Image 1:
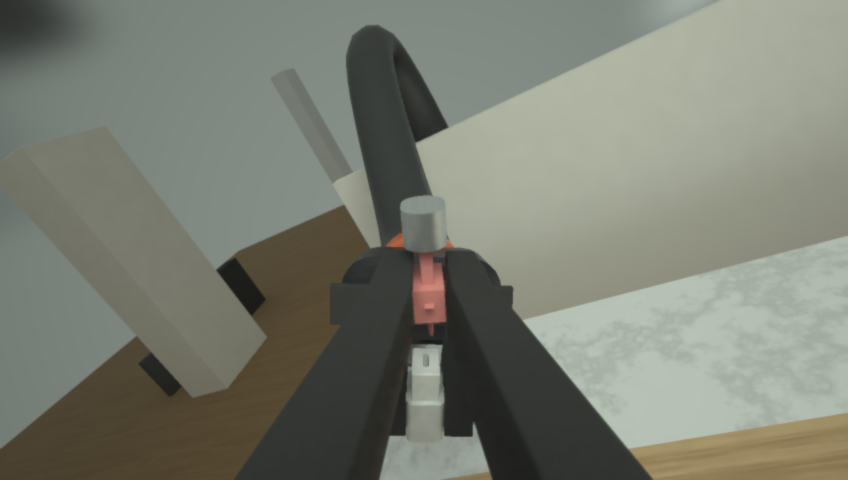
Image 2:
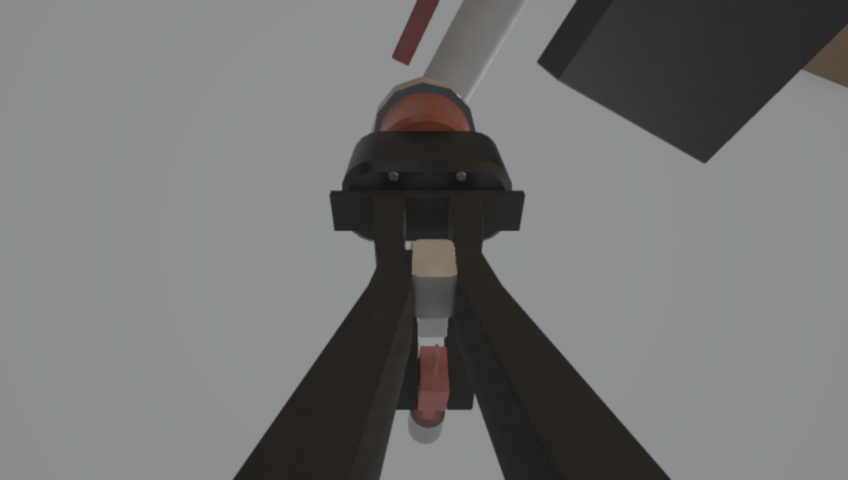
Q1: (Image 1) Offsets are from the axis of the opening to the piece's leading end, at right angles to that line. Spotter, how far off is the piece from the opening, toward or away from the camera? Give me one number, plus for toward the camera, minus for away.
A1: -4.5 mm
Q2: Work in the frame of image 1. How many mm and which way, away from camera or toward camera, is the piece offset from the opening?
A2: 4.5 mm away from the camera.
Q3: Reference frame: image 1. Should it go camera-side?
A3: Yes.
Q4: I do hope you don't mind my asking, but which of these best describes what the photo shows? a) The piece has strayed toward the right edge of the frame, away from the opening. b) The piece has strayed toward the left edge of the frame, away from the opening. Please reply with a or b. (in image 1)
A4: a
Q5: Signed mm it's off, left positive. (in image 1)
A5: -1.4 mm
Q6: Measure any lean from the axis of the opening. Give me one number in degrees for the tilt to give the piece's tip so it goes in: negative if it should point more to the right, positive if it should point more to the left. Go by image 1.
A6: +5°
